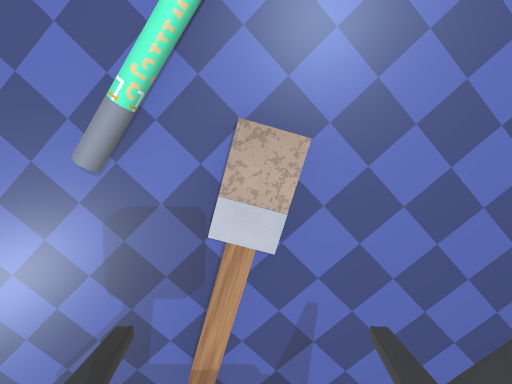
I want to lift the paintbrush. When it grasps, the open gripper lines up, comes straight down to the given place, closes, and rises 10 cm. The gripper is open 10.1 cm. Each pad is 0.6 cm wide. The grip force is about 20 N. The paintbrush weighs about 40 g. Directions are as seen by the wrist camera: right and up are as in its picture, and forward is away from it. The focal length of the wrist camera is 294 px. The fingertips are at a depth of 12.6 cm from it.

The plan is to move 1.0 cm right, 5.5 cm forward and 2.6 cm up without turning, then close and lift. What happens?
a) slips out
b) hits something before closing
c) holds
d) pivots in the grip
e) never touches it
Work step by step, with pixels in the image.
Open fingertips: (188, 246) and (351, 246)
Their height above the table: 0.6 cm
Way in: clear.
The fingers overlap it by 0.7 cm from their tips.
Width at the pads: 3.1 cm
Once gripped, the pads press on it about 10° from head-on.
Weight: about 40 g
Center of mass: (240, 246), 0.8 cm horizontally from the middle of where it's gripped
The pads can hold that.
Answer: c

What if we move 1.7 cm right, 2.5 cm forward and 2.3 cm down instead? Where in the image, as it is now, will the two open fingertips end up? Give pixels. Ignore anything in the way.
(187, 351) and (382, 352)

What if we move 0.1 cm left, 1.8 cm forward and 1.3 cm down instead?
(146, 339) and (353, 339)

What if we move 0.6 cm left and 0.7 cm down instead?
(119, 346) and (355, 347)
